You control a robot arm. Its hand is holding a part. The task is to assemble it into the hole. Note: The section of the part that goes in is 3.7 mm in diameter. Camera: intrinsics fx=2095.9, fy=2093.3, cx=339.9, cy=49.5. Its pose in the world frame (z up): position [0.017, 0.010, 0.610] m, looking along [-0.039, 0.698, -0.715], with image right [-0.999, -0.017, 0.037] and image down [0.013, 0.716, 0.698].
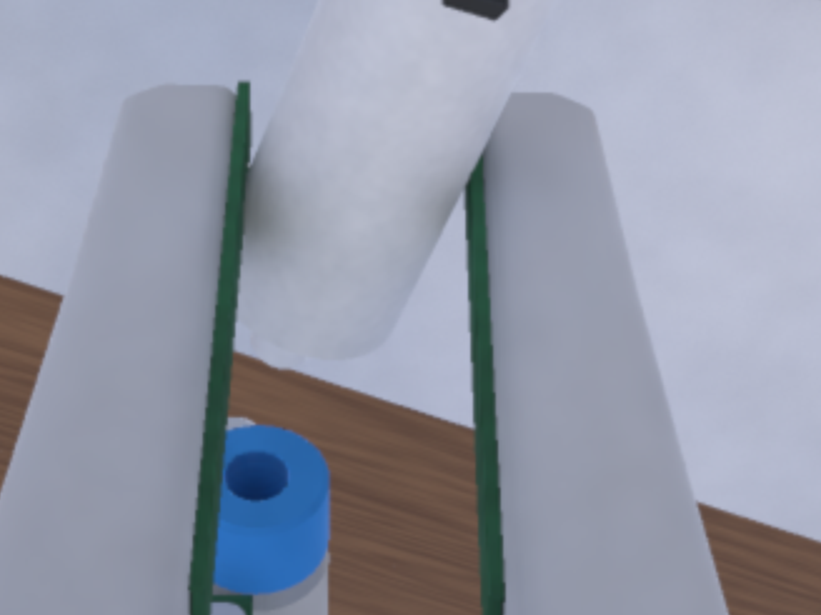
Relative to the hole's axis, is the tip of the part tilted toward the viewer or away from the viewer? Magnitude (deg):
0 degrees

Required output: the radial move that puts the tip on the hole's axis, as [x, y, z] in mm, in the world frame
[1.5, 0.4, -3.2]

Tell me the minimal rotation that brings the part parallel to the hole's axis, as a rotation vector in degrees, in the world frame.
[0, -2, 18]

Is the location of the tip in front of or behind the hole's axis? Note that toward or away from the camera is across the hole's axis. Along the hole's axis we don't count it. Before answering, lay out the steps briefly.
Tip at (278, 347), hole at (256, 475)
Gap along the axis ≈ 15.0 mm
Pushed straight in, it lands at (280, 513)
Its miss has a component of 38.5 px toward the viewer
Scale that way ≈ 11.84 px/mm
Offset = 38.5 / 11.84 = 3.3 mm
=> in front

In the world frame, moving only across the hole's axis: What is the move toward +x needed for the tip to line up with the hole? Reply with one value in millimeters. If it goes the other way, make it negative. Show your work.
Move to the right ≈ -1.5 mm, along [-1.00, 0.00, 0.00]
Move away from the viewer ≈ 3.3 mm, along [0.00, 0.13, -0.99]
x: -1.5 × -1.0 + 3.3 × 0.0 = 1.5 mm
=> 1.5

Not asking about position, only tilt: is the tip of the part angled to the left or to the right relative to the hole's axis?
left

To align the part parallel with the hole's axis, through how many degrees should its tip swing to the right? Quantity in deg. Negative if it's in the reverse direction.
18

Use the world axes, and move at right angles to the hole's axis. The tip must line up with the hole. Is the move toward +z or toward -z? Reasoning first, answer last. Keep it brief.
Move to the right ≈ -1.5 mm, along [-1.00, 0.00, 0.00]
Move away from the viewer ≈ 3.3 mm, along [0.00, 0.13, -0.99]
z: -1.5 × 0.0 + 3.3 × -0.99 = -3.3 mm
=> -z

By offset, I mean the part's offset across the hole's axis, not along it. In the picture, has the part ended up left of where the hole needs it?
No

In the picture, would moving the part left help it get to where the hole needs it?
Yes

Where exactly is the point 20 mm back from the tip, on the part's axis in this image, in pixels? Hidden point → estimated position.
(391, 97)

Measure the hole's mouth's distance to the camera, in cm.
14.0 cm

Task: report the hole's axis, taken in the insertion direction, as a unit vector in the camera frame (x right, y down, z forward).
[-0.01, 0.80, 0.60]
